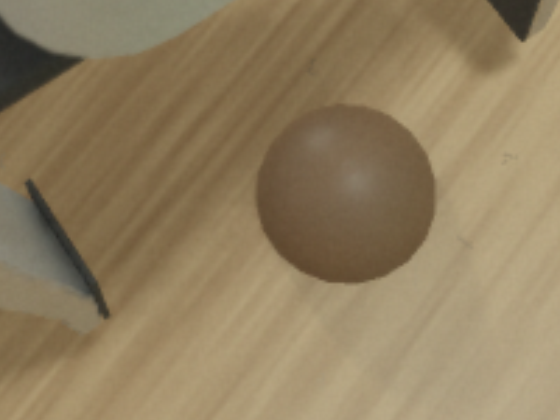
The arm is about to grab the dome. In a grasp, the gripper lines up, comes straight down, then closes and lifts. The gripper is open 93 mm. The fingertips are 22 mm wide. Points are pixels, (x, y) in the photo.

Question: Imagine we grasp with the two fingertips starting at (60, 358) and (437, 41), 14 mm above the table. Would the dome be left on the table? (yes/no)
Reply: yes
